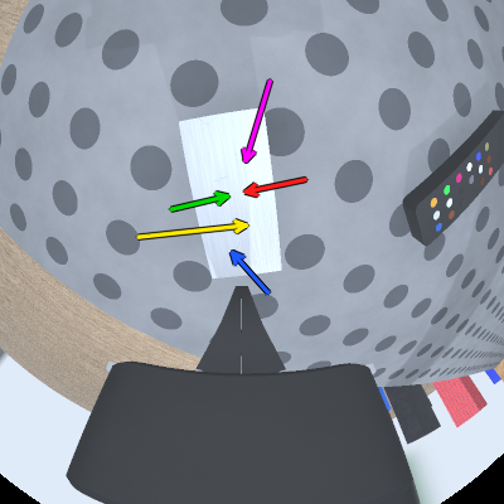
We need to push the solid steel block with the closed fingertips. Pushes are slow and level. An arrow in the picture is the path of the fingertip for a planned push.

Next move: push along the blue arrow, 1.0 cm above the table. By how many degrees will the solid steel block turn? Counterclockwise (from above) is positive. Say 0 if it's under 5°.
-11
